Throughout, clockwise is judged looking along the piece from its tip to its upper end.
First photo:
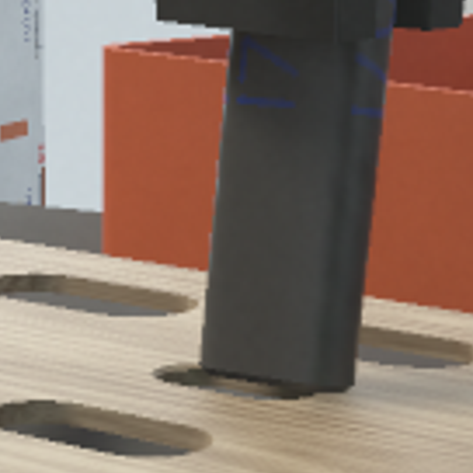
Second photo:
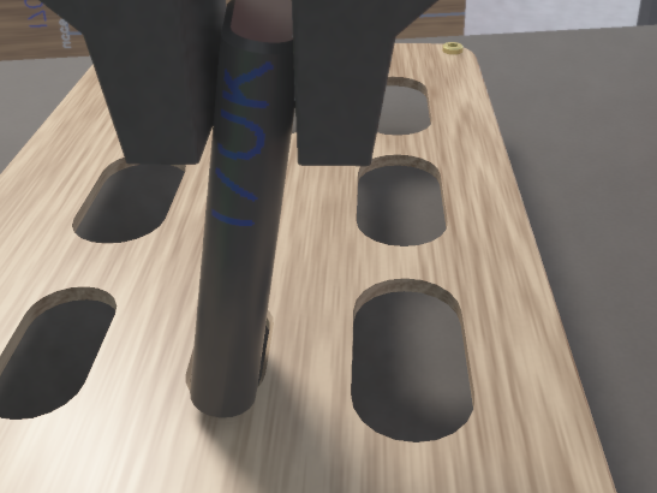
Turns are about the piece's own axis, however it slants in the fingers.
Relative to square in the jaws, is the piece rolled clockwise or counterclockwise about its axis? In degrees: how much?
6° clockwise
